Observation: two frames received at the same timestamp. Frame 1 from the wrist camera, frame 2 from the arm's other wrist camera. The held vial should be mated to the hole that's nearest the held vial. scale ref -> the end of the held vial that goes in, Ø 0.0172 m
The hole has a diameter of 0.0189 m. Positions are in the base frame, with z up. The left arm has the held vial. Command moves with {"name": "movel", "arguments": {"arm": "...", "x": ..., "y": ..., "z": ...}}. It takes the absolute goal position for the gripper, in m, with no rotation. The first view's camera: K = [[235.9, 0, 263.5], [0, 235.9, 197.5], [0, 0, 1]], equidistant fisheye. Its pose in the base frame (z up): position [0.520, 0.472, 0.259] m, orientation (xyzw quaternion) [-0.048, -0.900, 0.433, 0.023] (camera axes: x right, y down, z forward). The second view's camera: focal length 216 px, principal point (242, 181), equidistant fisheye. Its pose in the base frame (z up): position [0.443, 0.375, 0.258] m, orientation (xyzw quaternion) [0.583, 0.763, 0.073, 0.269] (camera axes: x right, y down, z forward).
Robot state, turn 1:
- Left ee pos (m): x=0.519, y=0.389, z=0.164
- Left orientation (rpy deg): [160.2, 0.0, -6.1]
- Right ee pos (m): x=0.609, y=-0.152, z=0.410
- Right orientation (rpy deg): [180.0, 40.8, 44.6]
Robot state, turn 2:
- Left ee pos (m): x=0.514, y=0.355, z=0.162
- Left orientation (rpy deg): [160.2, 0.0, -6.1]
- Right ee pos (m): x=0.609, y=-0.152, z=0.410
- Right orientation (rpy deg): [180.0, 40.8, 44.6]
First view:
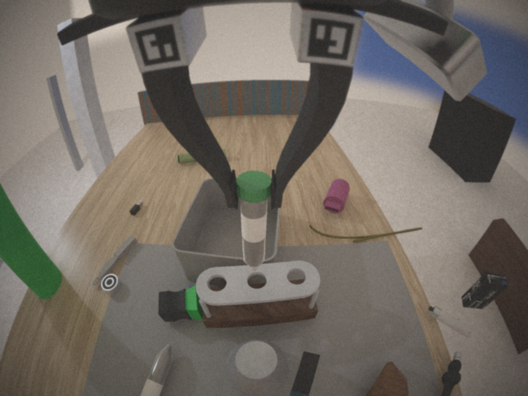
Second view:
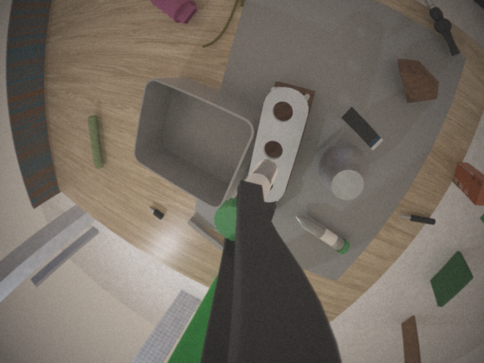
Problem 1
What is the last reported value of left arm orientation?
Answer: [160.2, 0.0, -6.1]

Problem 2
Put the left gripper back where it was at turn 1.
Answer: {"name": "movel", "arguments": {"arm": "left", "x": 0.519, "y": 0.389, "z": 0.164}}

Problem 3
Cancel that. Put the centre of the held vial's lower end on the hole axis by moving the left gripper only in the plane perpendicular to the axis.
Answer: {"name": "movel", "arguments": {"arm": "left", "x": 0.512, "y": 0.351, "z": 0.162}}
